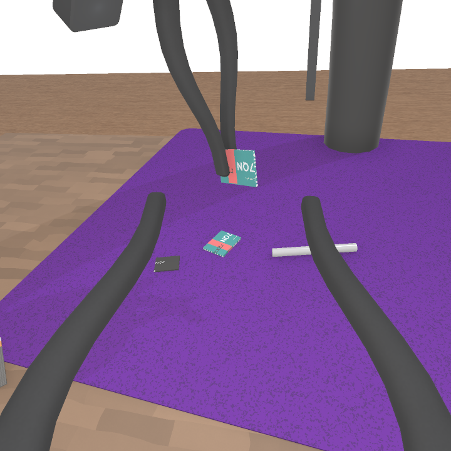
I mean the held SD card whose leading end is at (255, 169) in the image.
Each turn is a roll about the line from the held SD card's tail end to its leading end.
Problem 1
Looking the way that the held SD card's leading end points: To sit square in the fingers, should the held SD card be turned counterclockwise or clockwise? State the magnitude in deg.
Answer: clockwise, 9°
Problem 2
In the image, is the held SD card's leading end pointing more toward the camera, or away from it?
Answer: toward
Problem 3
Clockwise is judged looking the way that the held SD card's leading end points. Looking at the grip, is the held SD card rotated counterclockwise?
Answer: yes
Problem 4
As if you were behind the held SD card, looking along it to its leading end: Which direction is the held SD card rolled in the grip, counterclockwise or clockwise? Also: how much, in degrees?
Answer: counterclockwise, 9°
